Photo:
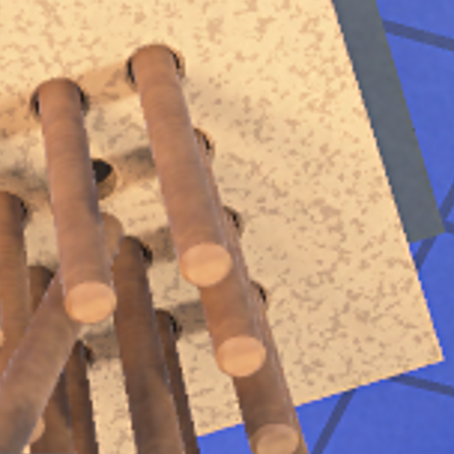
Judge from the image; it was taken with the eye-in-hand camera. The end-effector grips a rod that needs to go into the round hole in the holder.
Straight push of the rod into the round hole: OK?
No. Swing the rod's back end 18 degrees right and 6 degrees farther from the camera, pivoting on its tip. Move the rod 2.5 mm farther from the camera. Then slide it straight in.
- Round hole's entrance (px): (92,183)
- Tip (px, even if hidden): (103,228)
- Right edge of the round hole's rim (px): (117,179)
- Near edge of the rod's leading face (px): (101,214)
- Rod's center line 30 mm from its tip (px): (18,400)
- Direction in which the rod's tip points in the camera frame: [0.32, -0.45, 0.83]
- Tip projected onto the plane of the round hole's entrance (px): (92,162)
